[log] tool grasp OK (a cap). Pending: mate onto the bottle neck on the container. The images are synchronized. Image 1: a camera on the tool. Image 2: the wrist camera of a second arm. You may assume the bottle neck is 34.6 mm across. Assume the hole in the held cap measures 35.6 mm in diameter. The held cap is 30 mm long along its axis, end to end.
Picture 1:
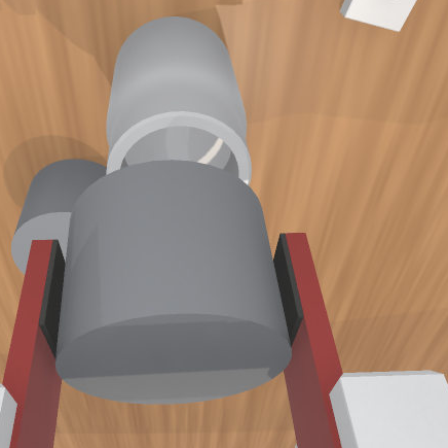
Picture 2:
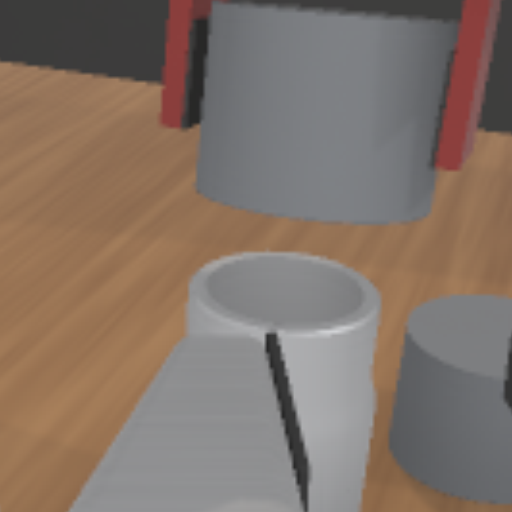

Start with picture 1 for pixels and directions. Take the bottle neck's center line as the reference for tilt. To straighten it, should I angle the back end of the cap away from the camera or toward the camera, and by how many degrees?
Toward the camera, 11 degrees

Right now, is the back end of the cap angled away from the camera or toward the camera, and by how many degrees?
Away from the camera, 11 degrees

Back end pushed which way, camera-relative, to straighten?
Toward the camera.

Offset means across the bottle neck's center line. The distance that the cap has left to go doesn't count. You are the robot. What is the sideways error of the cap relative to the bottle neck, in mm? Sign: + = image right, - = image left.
-3.1 mm

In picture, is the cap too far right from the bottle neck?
No
